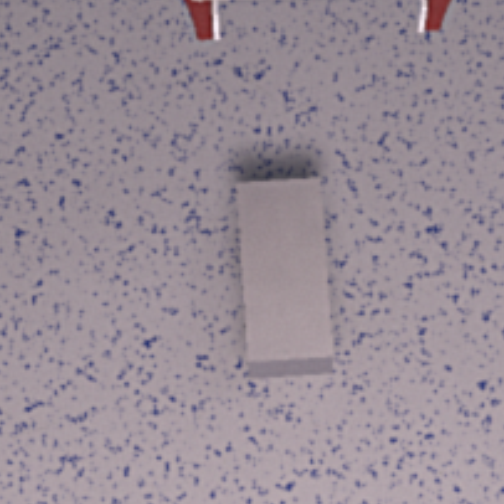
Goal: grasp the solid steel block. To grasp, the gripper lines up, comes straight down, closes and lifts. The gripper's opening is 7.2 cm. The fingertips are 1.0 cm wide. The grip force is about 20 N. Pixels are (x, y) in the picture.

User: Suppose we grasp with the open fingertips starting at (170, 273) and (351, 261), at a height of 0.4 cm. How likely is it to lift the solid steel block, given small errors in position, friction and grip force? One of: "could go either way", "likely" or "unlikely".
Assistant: likely
